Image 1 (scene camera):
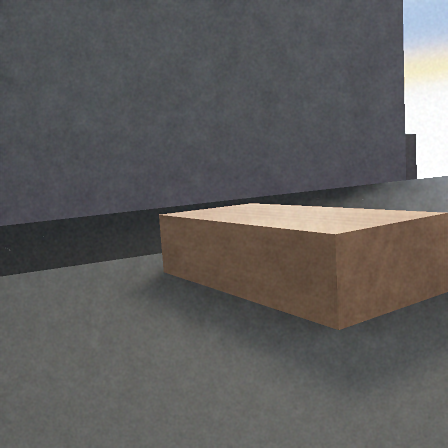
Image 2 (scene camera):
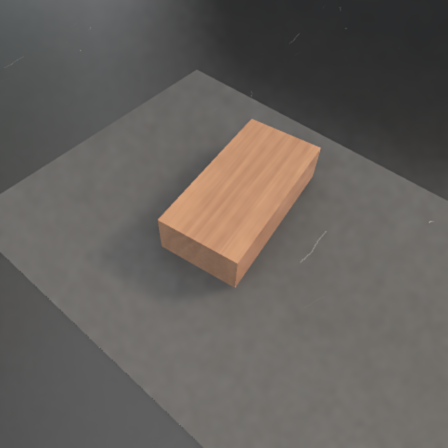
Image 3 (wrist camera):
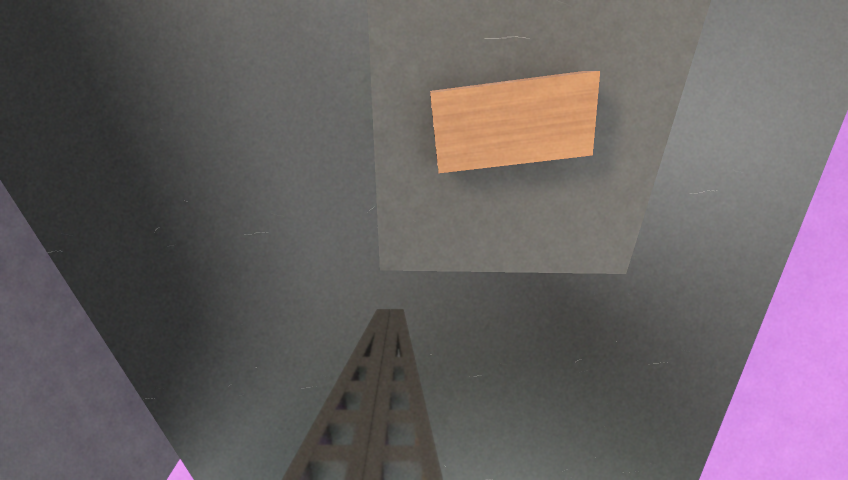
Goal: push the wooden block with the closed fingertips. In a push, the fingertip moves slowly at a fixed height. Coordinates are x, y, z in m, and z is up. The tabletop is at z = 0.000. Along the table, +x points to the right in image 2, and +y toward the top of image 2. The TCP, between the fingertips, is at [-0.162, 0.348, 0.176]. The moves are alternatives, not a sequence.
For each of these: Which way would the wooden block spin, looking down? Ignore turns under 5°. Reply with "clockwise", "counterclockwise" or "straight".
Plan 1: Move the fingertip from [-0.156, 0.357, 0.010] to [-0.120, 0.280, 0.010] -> clockwise
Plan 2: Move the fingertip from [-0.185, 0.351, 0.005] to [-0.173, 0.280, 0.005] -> clockwise
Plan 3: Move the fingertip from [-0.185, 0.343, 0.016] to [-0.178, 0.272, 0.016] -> clockwise
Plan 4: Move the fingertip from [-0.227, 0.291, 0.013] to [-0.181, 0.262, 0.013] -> counterclockwise
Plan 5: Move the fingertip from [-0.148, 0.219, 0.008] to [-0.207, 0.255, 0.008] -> clockwise
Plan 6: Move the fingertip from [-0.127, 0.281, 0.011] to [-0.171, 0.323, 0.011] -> counterclockwise
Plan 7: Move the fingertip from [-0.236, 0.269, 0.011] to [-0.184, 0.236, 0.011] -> counterclockwise
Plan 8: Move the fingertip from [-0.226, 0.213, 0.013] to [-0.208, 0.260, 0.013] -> clockwise
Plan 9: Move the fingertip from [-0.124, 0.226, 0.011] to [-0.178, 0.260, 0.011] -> clockwise
